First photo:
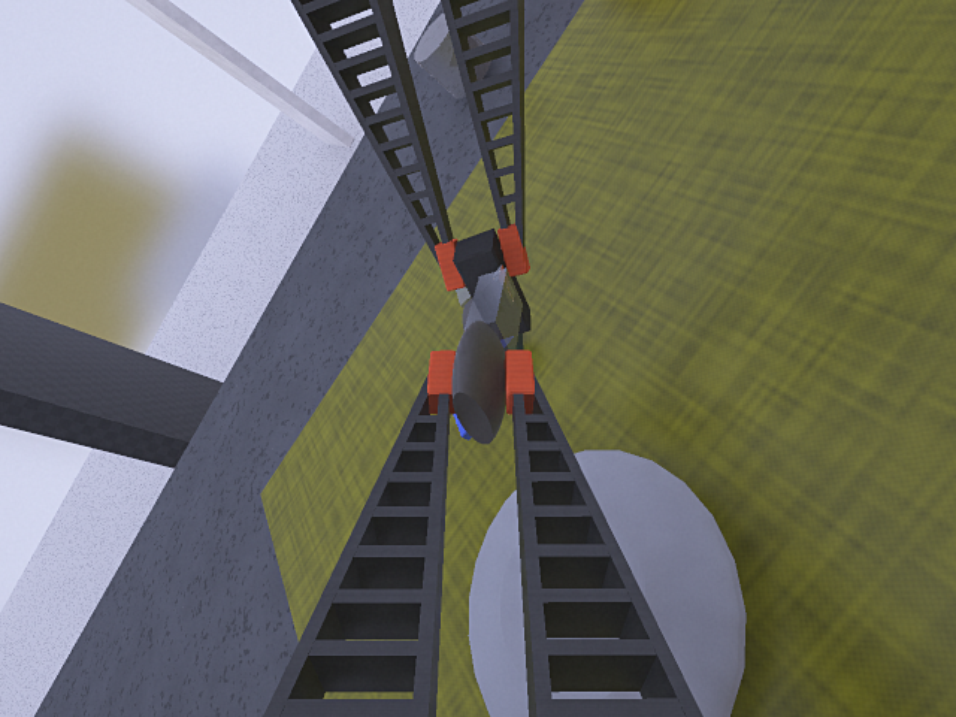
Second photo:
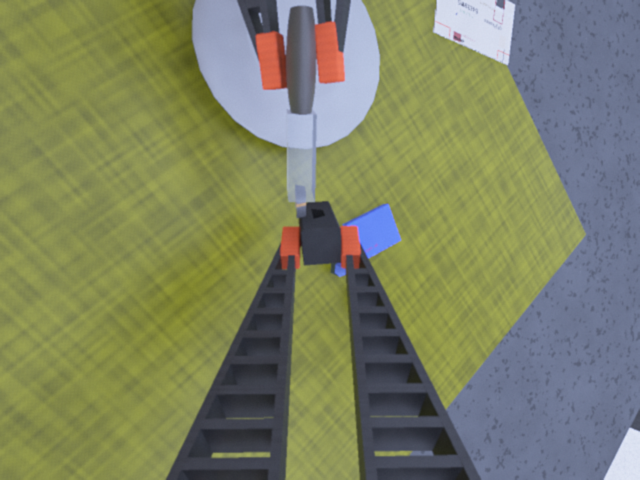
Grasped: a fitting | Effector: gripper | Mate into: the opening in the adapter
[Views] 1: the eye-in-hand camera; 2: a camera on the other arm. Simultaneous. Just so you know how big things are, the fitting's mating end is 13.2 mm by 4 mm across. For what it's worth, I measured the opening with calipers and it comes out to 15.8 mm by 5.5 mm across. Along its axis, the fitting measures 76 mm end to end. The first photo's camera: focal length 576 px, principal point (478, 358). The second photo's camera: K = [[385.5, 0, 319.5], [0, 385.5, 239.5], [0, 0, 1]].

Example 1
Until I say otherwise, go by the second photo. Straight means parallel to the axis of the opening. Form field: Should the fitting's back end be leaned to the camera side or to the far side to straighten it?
The back end should be leaned 3° to the far side.

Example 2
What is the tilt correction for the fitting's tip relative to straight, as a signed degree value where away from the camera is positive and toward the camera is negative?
-3°

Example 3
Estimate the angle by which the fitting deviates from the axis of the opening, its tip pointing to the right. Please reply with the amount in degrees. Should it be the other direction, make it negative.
-4

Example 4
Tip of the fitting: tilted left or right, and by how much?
Left by 4°

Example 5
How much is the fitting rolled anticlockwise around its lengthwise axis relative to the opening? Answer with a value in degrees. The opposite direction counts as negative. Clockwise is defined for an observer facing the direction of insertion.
0

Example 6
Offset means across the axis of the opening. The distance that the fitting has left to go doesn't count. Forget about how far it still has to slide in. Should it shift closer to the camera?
No

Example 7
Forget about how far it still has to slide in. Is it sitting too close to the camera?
Yes

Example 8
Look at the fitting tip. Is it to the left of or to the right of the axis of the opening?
left

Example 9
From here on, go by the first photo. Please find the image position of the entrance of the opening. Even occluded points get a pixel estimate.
(492, 299)

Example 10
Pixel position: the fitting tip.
(503, 280)

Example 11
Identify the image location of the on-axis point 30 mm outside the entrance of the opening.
(488, 346)

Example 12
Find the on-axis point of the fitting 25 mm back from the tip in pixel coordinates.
(495, 316)

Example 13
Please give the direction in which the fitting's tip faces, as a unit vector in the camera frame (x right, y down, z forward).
[0.14, -0.60, 0.78]

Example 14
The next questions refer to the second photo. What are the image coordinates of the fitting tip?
(300, 213)

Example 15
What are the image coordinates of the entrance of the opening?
(318, 213)

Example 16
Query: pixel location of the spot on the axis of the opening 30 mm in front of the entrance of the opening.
(314, 146)

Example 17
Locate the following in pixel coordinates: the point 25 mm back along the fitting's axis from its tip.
(300, 155)

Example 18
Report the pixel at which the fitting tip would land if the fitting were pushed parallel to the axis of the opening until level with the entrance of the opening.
(300, 220)

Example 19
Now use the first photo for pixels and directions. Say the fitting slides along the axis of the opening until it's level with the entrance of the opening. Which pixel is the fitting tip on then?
(503, 275)
